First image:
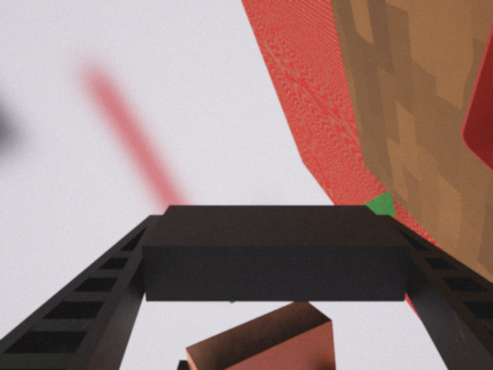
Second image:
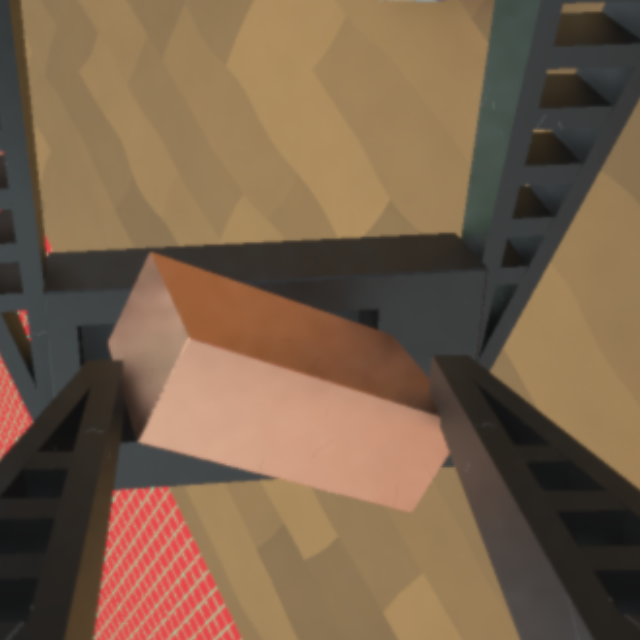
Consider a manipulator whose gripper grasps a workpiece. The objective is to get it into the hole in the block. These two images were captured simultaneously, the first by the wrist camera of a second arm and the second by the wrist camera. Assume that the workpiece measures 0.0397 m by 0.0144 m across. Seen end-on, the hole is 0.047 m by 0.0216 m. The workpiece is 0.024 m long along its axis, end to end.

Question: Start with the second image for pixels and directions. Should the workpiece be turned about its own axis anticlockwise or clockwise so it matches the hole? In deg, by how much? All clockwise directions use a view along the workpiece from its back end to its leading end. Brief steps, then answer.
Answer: Across its leading end, its midline runs from (233, 380) to (278, 295)
Matched to the hole, that would run from (254, 381) to (256, 293)
So it's rolled about 26° clockwise
Answer: 26° anticlockwise
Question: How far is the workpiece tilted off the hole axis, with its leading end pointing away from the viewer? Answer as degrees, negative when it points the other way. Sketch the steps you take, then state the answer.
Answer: If it were straight, the workpiece would be seen about 28° from end-on
It's seen about 33° from end-on
Its back end leans 33 - 28 = 5° away from the viewer, so its leading end points toward the viewer
Answer: -5
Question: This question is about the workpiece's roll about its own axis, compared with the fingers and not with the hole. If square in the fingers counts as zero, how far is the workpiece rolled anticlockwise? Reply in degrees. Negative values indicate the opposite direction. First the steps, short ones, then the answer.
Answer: Across its leading end, its midline runs from (233, 380) to (278, 295)
Square in the fingers, that would run from (255, 381) to (255, 293)
So it's rolled about 27° clockwise
Answer: -27
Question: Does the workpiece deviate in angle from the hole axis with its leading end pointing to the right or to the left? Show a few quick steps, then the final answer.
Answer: Leading end at (255, 338)
20 mm back along its center line: (299, 414)
If it were straight, that would be at (278, 411)
The difference has a component of 19.8 px to the right
At about 8.08 px/mm, that's 19.8 / 8.08 = 2.5 mm
Its back end leans asin(2.5 / 20) = 7° that way, so its leading end points to the left
Answer: left
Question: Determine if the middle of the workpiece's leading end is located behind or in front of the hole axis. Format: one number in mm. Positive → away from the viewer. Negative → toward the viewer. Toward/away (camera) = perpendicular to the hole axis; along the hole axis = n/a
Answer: -12.1
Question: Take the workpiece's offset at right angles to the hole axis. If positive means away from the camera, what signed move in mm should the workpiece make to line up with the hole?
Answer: +12.1 mm
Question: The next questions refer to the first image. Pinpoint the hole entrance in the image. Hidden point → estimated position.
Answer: (250, 273)
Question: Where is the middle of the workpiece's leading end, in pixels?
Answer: (259, 333)
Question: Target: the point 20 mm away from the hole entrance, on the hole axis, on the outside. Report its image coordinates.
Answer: (250, 331)
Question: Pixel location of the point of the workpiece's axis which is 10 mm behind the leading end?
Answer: (263, 362)
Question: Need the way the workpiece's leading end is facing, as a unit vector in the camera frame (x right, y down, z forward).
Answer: [-0.13, -0.95, -0.28]
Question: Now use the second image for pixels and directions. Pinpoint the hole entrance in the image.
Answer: (230, 378)
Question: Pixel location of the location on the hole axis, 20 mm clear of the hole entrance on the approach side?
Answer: (247, 448)
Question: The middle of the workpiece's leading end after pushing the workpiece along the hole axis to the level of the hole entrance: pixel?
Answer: (244, 303)
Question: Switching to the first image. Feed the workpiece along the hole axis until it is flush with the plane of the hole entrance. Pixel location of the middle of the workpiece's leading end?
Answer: (260, 295)
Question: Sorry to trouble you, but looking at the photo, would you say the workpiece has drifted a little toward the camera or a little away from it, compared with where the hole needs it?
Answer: toward
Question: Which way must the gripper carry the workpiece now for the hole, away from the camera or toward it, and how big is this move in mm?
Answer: Away from the camera, 12.9 mm.
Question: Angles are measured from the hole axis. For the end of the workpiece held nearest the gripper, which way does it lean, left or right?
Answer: right
